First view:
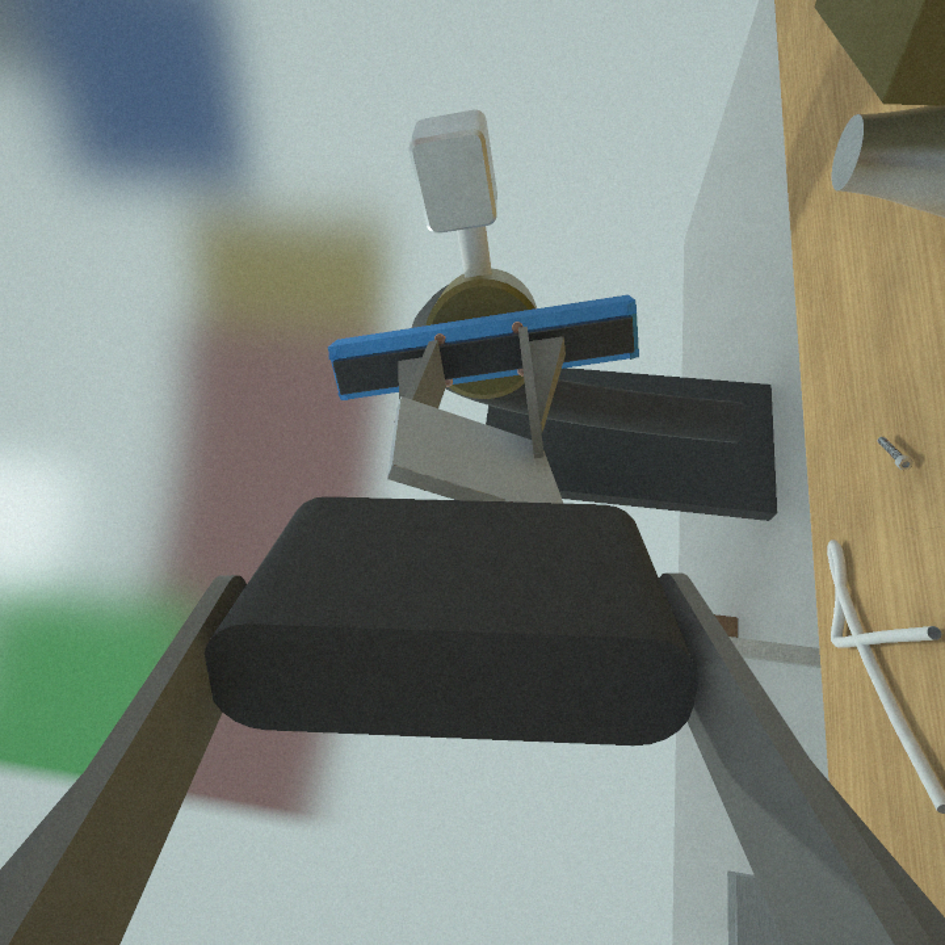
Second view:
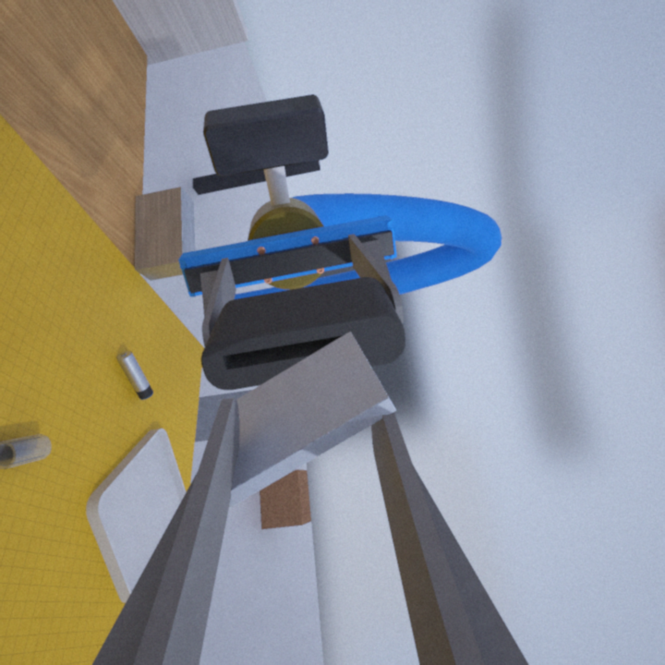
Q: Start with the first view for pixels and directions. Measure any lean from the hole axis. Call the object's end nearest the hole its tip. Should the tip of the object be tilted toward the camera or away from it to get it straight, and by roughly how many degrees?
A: Toward the camera, 3°
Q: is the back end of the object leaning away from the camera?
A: no
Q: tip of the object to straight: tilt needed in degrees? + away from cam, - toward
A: -3°
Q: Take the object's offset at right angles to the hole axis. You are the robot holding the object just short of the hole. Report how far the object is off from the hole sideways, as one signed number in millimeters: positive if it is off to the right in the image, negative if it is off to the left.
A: -2 mm
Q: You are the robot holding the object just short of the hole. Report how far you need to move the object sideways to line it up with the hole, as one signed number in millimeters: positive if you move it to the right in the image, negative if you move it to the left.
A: +2 mm
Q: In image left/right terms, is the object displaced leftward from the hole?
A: Yes
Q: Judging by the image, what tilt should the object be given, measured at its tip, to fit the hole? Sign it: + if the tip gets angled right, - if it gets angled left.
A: -6°
